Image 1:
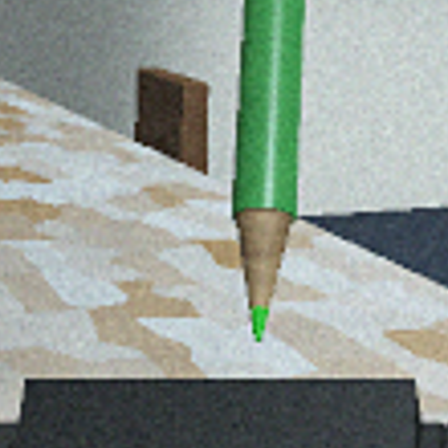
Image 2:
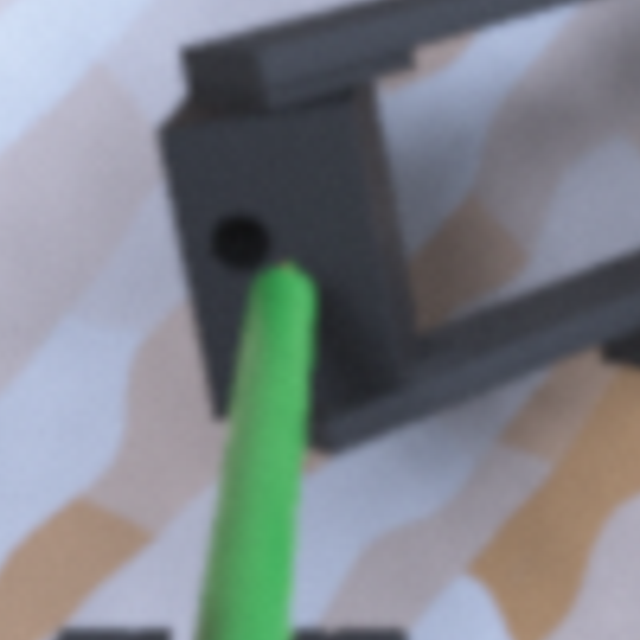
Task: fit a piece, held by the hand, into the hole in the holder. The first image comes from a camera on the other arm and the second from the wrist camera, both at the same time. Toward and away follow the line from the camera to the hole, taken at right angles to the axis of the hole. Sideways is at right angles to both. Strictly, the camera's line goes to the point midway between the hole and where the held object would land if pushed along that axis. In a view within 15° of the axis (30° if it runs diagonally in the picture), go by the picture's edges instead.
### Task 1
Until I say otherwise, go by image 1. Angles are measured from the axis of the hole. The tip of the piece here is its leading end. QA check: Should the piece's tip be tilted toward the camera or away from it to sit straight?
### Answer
The tip should be tilted 5° toward the camera.
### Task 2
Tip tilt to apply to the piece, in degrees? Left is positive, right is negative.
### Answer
+2°
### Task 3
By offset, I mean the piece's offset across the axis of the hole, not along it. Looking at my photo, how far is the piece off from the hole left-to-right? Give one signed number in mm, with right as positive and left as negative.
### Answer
-3 mm
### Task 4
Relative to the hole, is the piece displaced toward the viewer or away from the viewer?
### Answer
Toward the viewer
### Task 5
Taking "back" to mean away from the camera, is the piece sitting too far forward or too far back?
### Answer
too far forward
